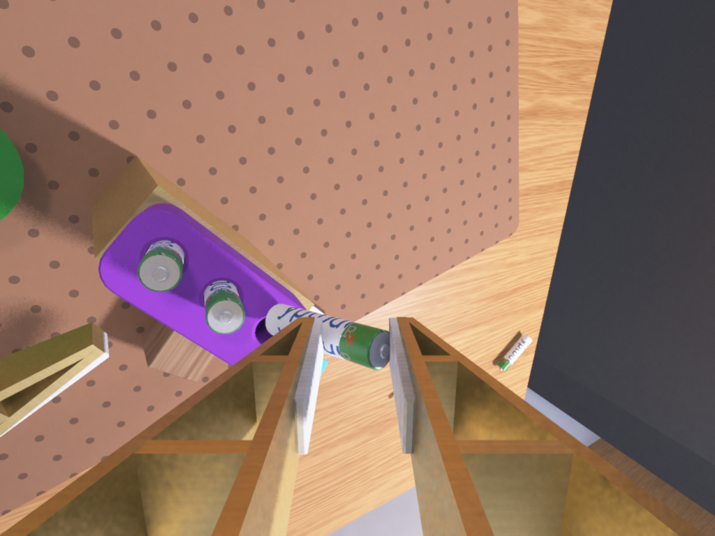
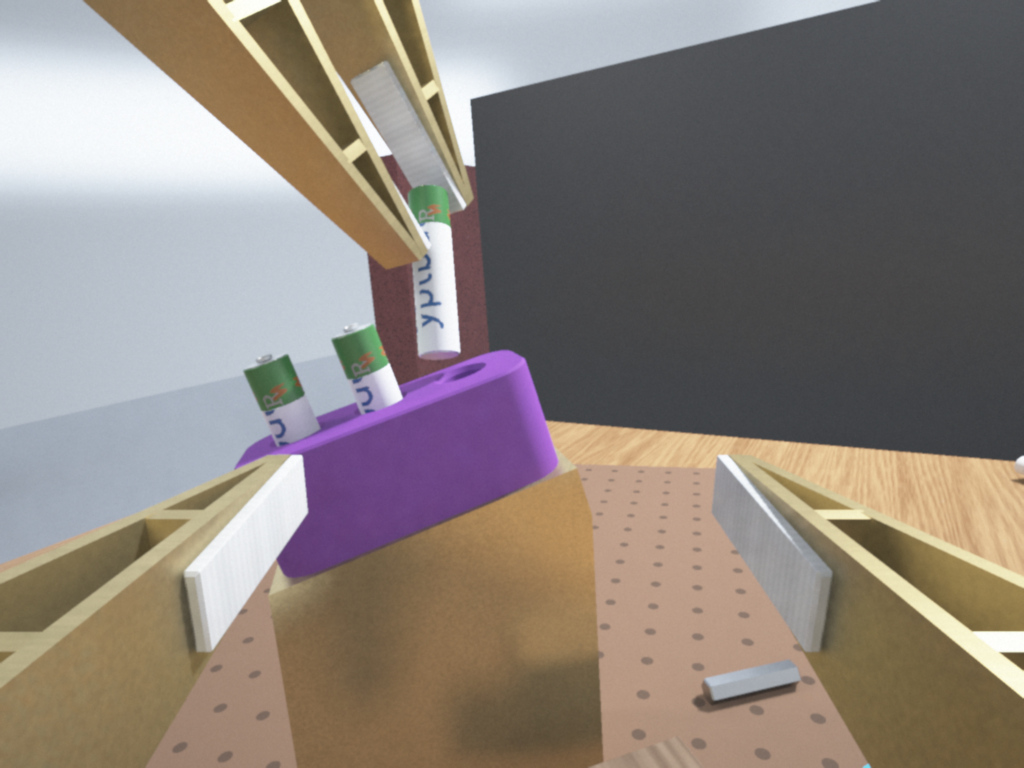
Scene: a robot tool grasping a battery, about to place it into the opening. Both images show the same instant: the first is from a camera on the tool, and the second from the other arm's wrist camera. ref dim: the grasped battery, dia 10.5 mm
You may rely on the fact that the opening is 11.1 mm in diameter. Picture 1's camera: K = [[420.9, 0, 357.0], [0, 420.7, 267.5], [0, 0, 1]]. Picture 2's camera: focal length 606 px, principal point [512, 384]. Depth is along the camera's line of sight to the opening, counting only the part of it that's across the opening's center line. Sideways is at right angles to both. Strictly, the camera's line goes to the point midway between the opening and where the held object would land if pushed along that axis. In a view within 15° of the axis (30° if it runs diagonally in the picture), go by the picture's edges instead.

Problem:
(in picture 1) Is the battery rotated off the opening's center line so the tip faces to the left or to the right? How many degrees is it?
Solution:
Left, 25°

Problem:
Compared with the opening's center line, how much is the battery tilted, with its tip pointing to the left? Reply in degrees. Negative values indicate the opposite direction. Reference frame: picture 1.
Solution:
25

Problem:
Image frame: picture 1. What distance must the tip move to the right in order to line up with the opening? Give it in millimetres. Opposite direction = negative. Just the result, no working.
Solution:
-4

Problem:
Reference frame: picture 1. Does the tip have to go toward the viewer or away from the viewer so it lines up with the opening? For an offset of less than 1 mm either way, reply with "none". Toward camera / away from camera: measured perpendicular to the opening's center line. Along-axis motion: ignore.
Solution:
Away
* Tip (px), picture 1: [278, 319]
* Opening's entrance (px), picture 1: [272, 332]
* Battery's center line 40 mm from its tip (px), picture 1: [370, 346]
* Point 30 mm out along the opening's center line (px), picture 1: [290, 371]
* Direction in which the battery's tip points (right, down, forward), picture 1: [-0.73, -0.10, 0.68]
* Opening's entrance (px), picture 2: [460, 372]
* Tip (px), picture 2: [439, 355]
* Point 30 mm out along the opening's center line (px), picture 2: [418, 255]
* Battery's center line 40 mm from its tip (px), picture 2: [428, 207]
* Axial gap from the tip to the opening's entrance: 5 mm
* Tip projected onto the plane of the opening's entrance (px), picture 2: [445, 373]
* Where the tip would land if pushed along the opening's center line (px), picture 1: [275, 314]

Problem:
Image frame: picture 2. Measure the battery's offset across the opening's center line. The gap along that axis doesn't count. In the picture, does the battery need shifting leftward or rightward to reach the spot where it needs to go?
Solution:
It needs shifting rightward.

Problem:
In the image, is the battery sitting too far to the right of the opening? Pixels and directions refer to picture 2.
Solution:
No
